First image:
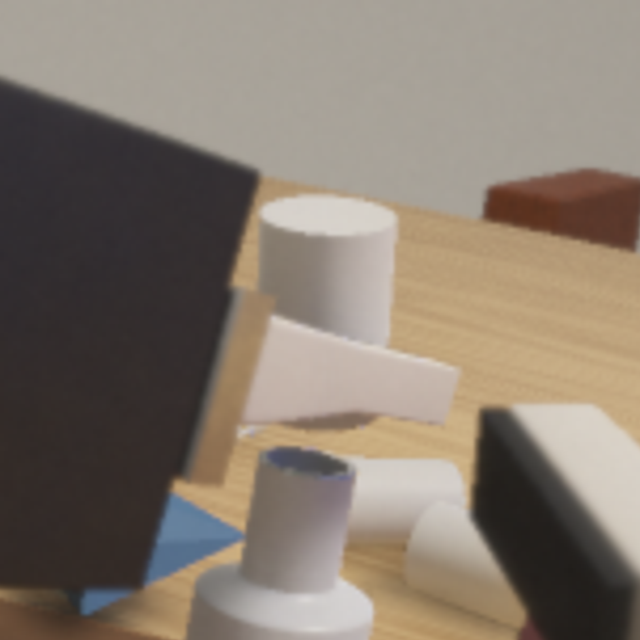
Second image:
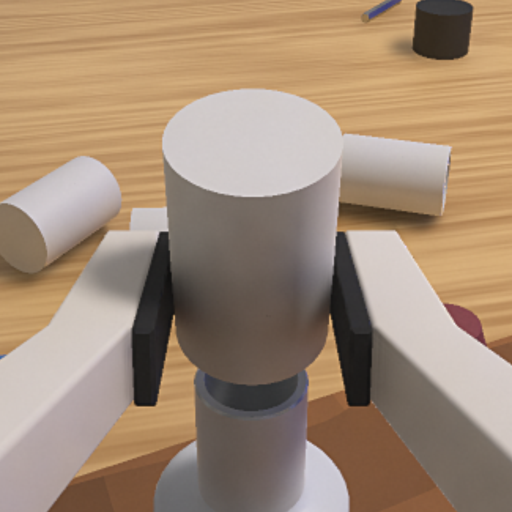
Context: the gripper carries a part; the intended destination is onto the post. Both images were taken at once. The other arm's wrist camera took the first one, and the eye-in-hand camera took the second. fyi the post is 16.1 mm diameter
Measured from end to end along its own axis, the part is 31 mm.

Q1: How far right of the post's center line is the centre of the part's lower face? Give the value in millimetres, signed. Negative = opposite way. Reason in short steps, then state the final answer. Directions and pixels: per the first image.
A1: Lower end at [317, 406], post at [307, 461]
Gap along the axis ≈ 9.2 mm
Pushed straight on, it lands at [308, 461]
Its miss has a component of 0.6 px right
Scale that way ≈ 6.31 px/mm
Offset = 0.6 / 6.31 = 0.1 mm
=> 0.1

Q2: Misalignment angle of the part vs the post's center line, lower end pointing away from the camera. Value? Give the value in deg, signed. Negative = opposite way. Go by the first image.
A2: 9

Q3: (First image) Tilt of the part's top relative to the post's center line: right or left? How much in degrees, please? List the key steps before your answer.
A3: Lower end at [317, 406]
30 mm back along its center line: [327, 223]
If it were straight, that would be at [347, 219]
The difference has a component of 18.6 px left
At about 6.56 px/mm, that's 18.6 / 6.56 = 2.8 mm
Its top leans asin(2.8 / 30) = 5° that way, so its lower end points right
=> left, 5°

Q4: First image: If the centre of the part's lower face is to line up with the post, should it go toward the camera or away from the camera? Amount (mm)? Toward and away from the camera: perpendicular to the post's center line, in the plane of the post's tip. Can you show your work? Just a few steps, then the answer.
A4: The first image: lower end at [317, 406], post at [307, 461]
The second image: lower end at [251, 325], post at [251, 378]
Let g be the gap along the axis, d the offset away from the first image's camera, and s the offset to the right in the first image
s ≈ 0.1 mm
In the first image it looks 8.9 mm out along the axis: 0.96 g + 0.28 d = 8.9
In the second image it looks 0.1 mm across the axis (right is positive): -0.54 d + 0.84 s = 0.1
Solving: g = 9.3 mm, d = 0.0 mm
=> 0.0 mm
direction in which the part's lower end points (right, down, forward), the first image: [0.01, 0.94, 0.34]
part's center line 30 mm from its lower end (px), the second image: [252, 148]
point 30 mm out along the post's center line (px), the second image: [251, 191]
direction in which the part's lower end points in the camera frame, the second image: [0.00, 0.78, 0.63]
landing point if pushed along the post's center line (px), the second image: [251, 378]
